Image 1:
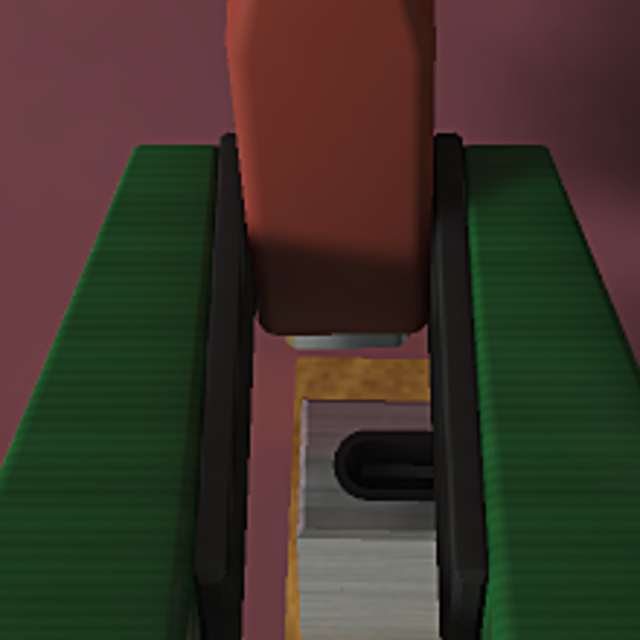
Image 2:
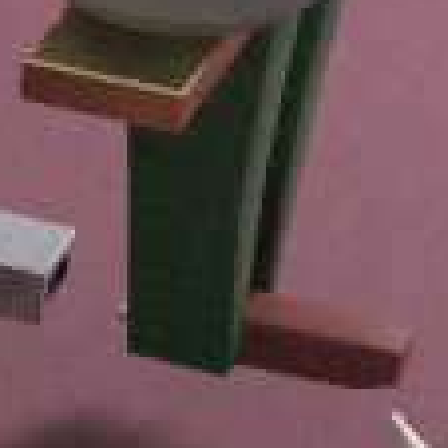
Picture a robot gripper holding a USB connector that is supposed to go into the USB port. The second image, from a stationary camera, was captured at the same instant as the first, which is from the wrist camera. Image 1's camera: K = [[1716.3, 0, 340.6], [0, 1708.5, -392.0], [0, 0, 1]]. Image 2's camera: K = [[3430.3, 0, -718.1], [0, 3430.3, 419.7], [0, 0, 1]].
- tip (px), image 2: (124, 302)
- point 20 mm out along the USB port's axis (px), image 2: (186, 309)
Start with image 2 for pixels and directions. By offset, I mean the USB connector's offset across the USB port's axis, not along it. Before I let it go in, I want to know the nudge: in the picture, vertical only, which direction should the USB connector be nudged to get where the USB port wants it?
Up
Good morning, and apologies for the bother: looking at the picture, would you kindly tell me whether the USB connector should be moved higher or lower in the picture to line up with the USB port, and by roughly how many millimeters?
Higher, by 1.2 mm
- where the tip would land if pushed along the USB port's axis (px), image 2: (64, 287)
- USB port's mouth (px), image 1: (412, 465)
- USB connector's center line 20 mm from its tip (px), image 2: (256, 329)
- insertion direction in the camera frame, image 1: [0.00, 0.78, 0.63]
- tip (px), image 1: (346, 331)
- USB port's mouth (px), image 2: (57, 277)
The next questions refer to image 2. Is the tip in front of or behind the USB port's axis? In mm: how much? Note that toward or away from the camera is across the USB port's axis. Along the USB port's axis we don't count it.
6.0 mm behind
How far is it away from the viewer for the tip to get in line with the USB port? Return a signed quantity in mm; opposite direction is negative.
-6.0
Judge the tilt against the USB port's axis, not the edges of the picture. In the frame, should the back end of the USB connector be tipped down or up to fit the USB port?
down
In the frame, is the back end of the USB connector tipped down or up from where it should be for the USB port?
up
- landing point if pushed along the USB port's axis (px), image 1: (345, 402)
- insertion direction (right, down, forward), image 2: [-0.86, -0.26, 0.43]
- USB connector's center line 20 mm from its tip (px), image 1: (338, 162)
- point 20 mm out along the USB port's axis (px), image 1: (421, 307)
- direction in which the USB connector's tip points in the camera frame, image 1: [0.02, 0.76, 0.65]
